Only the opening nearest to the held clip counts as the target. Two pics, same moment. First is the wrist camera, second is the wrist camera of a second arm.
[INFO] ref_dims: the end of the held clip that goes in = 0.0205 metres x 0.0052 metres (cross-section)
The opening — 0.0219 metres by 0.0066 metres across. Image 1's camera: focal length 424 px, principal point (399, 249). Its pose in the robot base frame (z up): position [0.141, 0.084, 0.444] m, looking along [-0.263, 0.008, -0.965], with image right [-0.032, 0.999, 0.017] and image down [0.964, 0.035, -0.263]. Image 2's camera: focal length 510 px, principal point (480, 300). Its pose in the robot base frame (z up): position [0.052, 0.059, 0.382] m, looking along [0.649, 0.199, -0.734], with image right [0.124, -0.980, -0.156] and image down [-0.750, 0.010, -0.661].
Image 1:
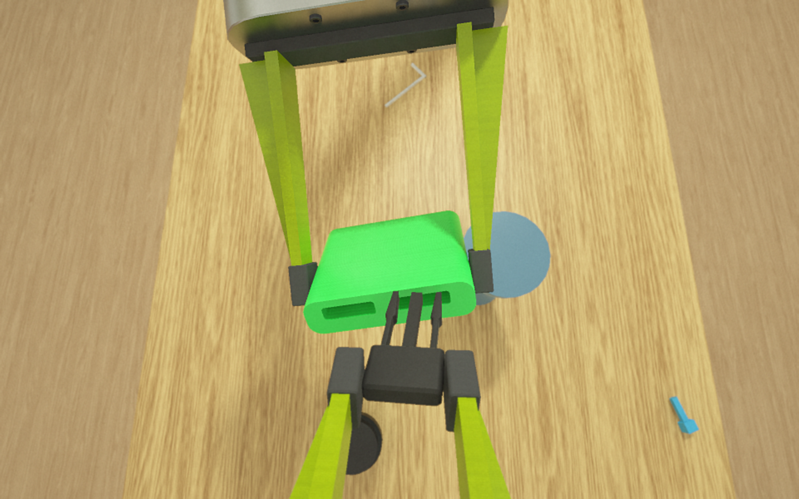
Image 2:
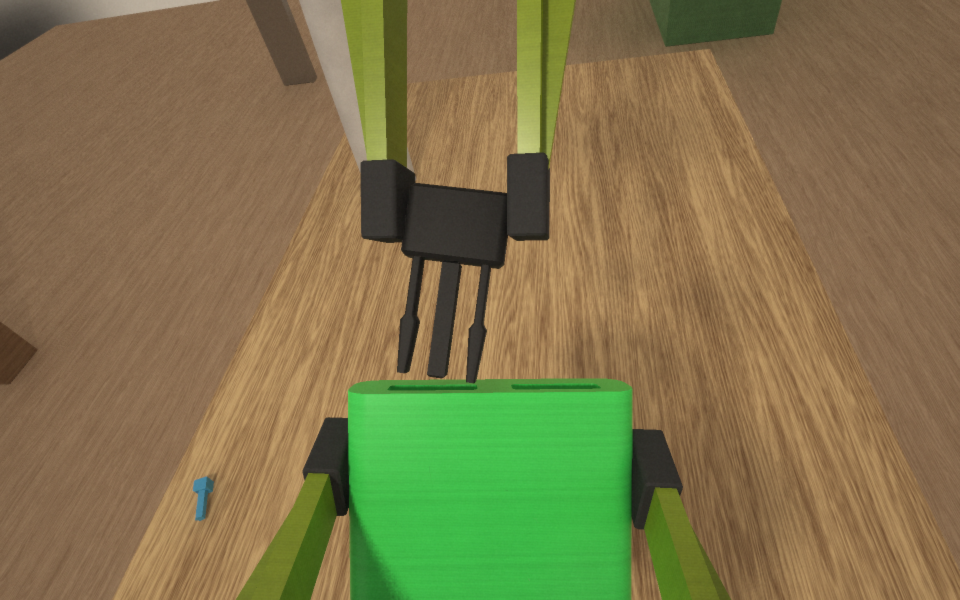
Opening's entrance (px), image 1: (422, 300)
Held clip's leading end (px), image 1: (417, 296)
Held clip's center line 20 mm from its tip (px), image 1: (410, 335)
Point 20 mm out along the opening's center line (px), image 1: (424, 335)
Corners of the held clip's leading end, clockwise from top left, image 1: (393, 290), (441, 292), (441, 302), (394, 300)
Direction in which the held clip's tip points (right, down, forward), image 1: [0.15, -0.59, 0.79]
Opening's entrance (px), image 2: (433, 387)
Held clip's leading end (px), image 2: (437, 376)
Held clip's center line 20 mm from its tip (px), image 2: (448, 293)
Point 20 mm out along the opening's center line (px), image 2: (432, 306)
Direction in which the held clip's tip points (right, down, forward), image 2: [-0.13, 0.99, -0.03]
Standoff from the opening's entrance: 3.6 mm
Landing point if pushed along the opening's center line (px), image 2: (437, 392)
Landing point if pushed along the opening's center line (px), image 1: (417, 290)

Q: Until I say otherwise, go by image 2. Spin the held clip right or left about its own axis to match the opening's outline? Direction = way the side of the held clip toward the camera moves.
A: Right

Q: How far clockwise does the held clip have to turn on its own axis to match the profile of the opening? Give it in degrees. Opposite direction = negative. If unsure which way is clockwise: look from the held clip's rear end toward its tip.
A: -7

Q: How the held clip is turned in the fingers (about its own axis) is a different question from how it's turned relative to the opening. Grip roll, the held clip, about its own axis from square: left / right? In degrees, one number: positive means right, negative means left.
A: 5

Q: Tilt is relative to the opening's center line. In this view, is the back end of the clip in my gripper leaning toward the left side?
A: No

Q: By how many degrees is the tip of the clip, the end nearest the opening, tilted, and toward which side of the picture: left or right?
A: 8° to the left

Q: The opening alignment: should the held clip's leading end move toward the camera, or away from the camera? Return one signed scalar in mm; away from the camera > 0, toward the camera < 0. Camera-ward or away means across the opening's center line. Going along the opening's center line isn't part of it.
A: 5.4

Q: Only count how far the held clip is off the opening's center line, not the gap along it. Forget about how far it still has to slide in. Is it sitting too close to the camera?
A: Yes

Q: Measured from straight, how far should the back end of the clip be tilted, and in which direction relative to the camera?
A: 3°, toward the camera

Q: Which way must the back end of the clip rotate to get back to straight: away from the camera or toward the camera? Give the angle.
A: Toward the camera, 3°

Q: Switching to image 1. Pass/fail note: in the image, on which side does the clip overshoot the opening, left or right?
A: Left

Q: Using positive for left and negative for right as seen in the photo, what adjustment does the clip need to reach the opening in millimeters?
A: -2.1 mm

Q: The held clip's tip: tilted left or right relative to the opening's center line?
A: Right

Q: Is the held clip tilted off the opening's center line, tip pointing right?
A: Yes
